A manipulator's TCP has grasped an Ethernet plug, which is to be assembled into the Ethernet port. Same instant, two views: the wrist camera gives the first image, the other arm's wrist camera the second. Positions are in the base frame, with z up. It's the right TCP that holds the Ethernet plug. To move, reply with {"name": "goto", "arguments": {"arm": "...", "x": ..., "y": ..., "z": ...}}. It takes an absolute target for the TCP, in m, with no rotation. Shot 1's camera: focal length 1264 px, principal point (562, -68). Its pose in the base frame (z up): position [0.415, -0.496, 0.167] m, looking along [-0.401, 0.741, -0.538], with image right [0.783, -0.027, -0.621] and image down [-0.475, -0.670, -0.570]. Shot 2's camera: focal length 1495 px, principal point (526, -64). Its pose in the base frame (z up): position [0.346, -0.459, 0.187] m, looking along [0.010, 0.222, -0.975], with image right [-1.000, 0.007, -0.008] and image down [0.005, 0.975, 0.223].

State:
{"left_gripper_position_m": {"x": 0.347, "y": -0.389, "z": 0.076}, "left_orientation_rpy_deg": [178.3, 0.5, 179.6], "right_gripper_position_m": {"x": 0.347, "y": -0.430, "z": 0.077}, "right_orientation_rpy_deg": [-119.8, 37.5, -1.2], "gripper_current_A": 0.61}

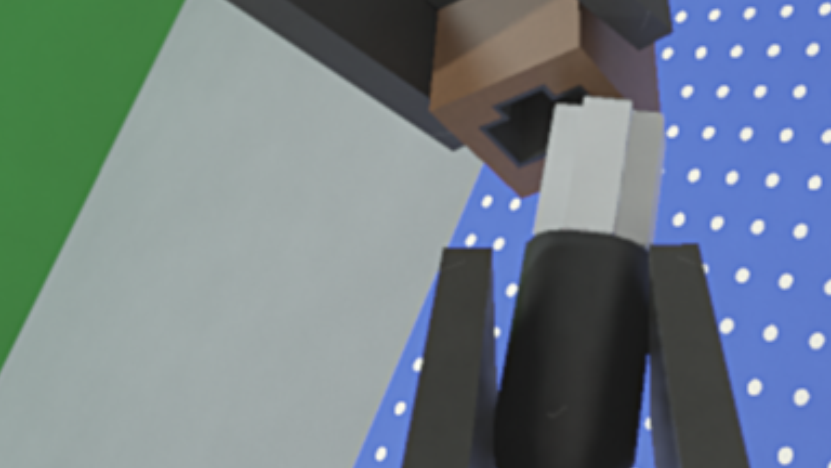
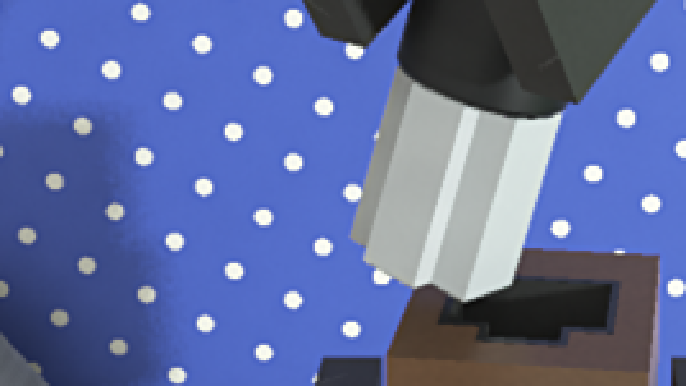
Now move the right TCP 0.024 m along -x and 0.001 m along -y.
{"name": "goto", "arguments": {"arm": "right", "x": 0.323, "y": -0.431, "z": 0.077}}
